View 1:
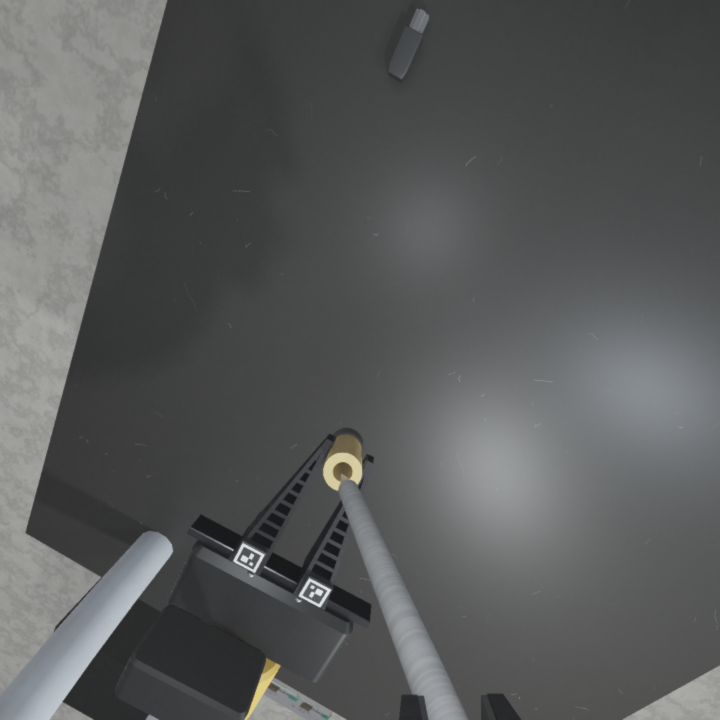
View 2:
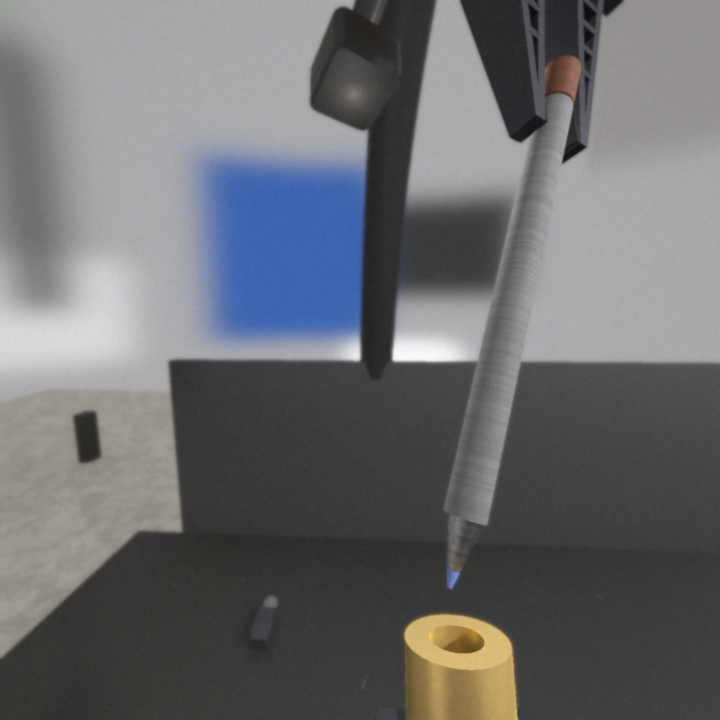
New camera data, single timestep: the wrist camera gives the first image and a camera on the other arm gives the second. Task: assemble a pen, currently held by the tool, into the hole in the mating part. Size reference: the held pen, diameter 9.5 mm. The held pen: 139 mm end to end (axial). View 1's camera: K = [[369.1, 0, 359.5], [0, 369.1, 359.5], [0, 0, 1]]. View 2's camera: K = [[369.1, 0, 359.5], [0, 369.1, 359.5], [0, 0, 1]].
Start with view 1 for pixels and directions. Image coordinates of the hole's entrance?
(342, 471)

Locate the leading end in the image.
(341, 474)

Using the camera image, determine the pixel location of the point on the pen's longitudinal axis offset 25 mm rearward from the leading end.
(352, 499)

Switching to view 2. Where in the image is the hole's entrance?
(456, 638)

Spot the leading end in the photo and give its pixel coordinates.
(449, 587)

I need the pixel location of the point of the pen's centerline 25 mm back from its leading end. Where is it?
(475, 470)

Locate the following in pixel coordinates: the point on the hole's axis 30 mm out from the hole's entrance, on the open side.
(449, 484)

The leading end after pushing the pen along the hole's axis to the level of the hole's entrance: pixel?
(451, 635)

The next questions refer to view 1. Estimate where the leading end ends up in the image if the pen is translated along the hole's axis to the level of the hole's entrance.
(342, 469)

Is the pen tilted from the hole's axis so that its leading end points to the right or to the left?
left

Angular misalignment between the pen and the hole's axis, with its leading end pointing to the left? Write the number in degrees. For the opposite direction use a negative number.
+14.8

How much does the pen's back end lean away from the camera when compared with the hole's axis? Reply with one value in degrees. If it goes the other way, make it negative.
+6.4

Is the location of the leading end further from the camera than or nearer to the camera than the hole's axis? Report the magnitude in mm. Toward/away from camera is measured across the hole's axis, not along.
1 mm nearer

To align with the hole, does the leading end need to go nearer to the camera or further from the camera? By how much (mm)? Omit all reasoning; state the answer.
1 mm further
